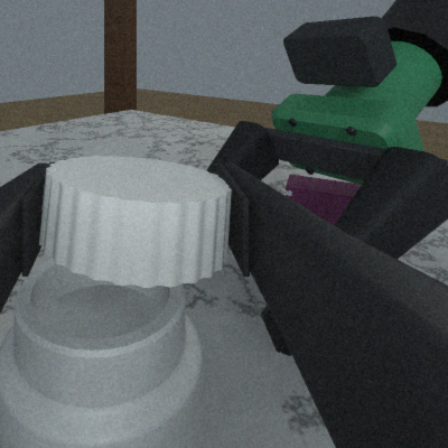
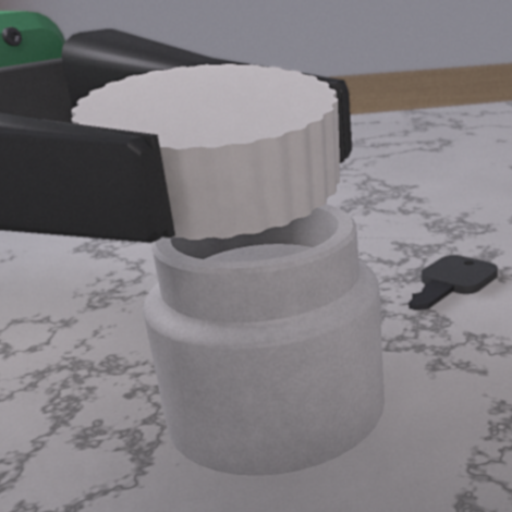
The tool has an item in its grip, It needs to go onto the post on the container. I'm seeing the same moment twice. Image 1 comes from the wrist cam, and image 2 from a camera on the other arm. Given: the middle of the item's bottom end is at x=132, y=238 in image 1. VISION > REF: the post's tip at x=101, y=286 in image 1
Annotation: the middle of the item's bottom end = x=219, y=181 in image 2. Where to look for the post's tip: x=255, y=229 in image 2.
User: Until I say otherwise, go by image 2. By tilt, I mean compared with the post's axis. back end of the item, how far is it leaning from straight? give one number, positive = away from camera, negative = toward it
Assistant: -8°
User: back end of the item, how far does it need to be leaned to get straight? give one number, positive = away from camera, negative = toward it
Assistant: +8°
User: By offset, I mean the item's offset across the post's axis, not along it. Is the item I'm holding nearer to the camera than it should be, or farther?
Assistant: It's nearer than it should be.
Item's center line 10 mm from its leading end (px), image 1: x=136, y=201
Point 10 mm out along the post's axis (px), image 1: x=101, y=250
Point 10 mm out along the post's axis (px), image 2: x=250, y=186
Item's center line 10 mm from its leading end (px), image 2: x=213, y=135
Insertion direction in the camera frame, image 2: [0.04, 0.90, 0.44]
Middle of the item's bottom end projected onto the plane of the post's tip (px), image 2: x=227, y=241
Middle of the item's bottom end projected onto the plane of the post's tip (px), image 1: x=132, y=287
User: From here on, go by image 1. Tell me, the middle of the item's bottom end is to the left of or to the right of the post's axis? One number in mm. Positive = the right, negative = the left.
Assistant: 8.7
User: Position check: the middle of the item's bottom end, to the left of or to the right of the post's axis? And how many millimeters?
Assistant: 8.7 mm right
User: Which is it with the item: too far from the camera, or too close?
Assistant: Too close to the camera, 0.8 mm.
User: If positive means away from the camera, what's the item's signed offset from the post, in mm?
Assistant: -0.8 mm
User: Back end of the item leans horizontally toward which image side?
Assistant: Right
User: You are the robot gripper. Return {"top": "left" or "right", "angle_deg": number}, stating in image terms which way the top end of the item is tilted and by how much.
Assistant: {"top": "right", "angle_deg": 5}
